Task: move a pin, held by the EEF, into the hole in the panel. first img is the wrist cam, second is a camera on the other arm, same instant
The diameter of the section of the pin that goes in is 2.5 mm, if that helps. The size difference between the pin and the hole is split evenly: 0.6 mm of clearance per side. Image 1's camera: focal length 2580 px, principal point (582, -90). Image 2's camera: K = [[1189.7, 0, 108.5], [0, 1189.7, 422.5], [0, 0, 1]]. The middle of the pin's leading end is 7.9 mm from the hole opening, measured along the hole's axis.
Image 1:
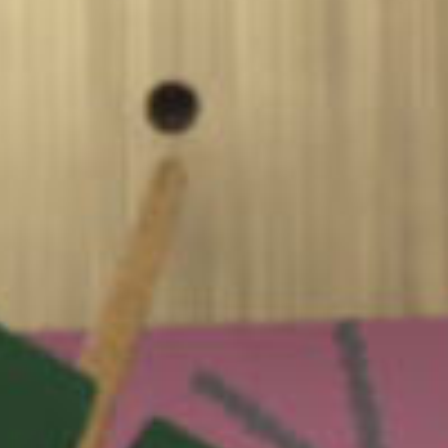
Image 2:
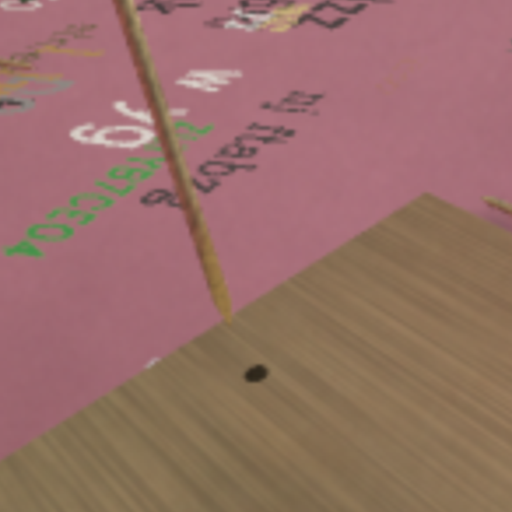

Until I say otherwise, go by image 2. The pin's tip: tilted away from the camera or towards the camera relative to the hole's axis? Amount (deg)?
towards, 14°
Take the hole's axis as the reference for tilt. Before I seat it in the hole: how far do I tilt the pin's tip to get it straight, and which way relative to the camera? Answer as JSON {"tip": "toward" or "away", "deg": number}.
{"tip": "away", "deg": 14}
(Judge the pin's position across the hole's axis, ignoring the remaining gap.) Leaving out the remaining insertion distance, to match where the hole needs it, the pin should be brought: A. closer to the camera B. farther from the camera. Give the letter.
A
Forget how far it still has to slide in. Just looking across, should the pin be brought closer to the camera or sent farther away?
closer
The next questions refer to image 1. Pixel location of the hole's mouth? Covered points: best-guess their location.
(172, 107)
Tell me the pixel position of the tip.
(176, 157)
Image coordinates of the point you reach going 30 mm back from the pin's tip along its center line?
(111, 343)
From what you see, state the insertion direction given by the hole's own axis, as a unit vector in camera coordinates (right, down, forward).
[-0.14, 0.00, 0.99]
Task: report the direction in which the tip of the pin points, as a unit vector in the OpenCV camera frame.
[-0.04, -0.23, 0.97]
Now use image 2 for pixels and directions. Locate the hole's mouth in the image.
(256, 373)
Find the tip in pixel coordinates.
(230, 325)
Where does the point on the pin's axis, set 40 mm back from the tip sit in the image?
(136, 42)
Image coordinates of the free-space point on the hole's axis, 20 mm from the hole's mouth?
(218, 261)
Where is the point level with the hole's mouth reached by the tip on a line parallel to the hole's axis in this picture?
(244, 367)
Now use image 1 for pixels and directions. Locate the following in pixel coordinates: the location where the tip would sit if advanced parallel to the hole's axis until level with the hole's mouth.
(178, 146)
